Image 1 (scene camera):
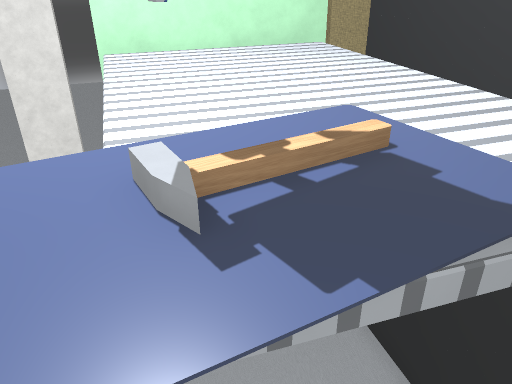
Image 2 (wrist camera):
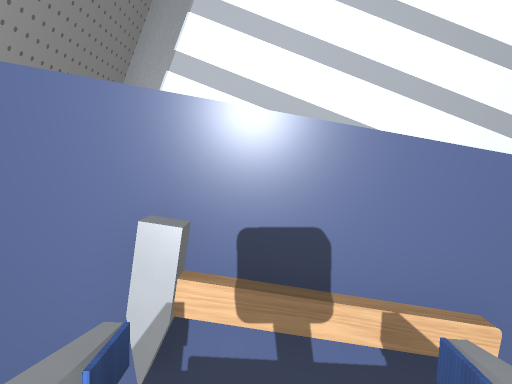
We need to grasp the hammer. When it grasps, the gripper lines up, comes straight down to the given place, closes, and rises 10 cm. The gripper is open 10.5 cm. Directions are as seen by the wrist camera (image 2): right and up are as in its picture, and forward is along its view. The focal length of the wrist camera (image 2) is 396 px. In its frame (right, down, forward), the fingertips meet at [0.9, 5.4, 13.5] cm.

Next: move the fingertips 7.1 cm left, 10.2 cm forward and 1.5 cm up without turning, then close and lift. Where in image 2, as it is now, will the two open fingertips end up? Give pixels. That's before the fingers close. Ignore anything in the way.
[65, 253] and [240, 261]

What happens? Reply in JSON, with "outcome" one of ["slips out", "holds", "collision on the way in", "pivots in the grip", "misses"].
{"outcome": "misses"}

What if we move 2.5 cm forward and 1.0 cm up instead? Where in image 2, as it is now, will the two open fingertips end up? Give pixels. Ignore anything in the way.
[149, 296] and [409, 309]

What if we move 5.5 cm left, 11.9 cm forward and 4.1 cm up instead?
[103, 208] and [265, 215]

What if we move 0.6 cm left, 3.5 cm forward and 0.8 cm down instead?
[141, 330] and [385, 342]
